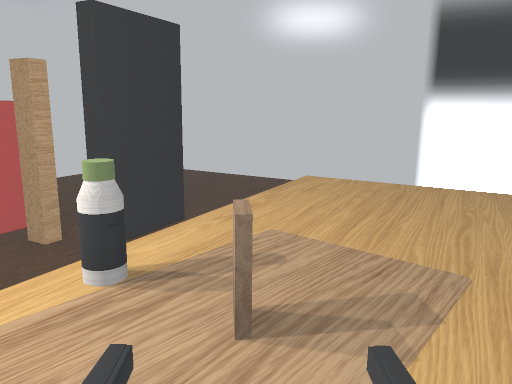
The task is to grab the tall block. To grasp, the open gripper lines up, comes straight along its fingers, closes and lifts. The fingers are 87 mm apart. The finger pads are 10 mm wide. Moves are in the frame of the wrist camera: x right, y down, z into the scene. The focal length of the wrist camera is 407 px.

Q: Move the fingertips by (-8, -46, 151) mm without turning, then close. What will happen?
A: It's held firmly, and lifts cleanly.
